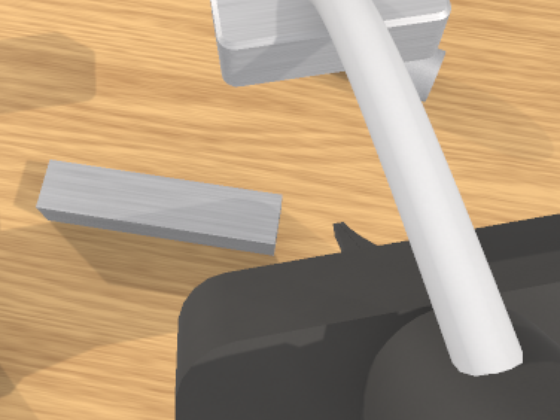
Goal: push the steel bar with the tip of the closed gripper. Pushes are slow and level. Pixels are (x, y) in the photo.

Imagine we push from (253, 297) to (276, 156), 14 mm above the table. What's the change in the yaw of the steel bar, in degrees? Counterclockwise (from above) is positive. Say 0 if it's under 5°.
35

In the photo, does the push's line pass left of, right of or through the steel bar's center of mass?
Right of it

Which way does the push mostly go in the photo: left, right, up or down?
up
